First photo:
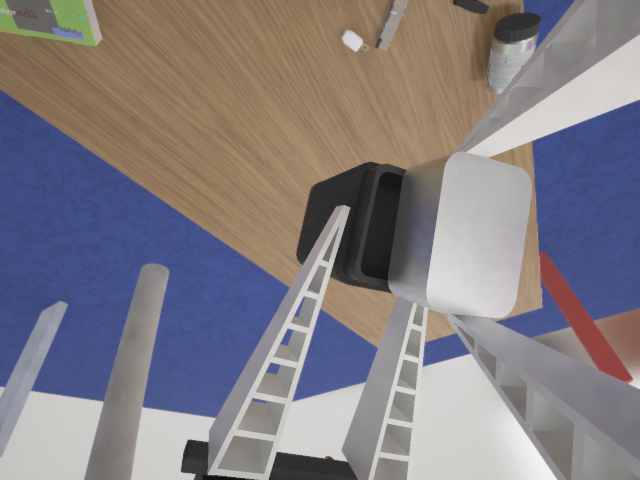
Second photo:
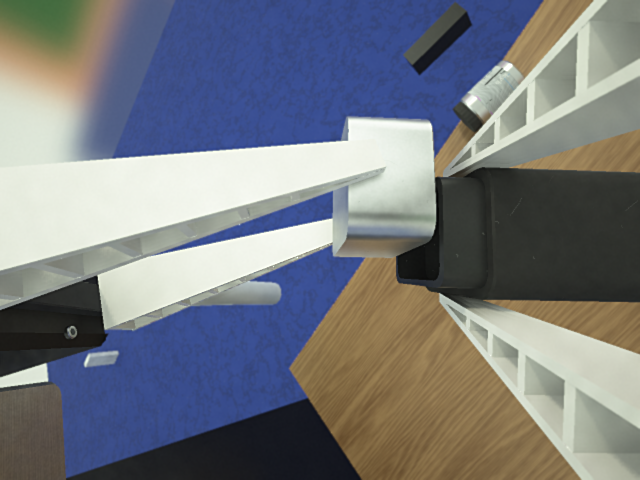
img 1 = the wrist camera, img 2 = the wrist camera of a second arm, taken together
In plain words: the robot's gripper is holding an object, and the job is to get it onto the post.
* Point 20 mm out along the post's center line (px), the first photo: [431, 230]
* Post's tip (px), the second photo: [414, 238]
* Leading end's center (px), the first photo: [435, 235]
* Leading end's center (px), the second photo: [405, 199]
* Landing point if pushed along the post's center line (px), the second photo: [413, 199]

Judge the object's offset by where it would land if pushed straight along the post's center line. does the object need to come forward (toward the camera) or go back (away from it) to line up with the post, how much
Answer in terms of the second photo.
forward, 3.5 mm

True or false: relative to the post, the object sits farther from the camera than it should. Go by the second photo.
True

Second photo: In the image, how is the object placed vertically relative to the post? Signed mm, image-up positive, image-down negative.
+14.6 mm
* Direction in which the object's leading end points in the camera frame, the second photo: [1.00, 0.02, 0.04]
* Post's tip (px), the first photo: [401, 229]
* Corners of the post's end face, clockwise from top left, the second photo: [395, 206], [442, 172], [444, 288], [395, 282]
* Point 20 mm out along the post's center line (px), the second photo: [361, 237]
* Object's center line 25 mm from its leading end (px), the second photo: [340, 197]
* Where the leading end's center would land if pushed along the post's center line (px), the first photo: [430, 235]

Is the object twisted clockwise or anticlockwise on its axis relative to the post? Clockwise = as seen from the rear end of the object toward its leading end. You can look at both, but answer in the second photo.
Anticlockwise

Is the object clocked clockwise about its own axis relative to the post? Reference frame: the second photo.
No

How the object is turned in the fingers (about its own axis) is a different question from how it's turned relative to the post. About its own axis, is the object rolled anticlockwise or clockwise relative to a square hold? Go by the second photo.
Clockwise

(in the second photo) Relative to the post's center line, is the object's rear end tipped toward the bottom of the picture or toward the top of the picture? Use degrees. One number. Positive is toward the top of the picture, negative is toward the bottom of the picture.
0
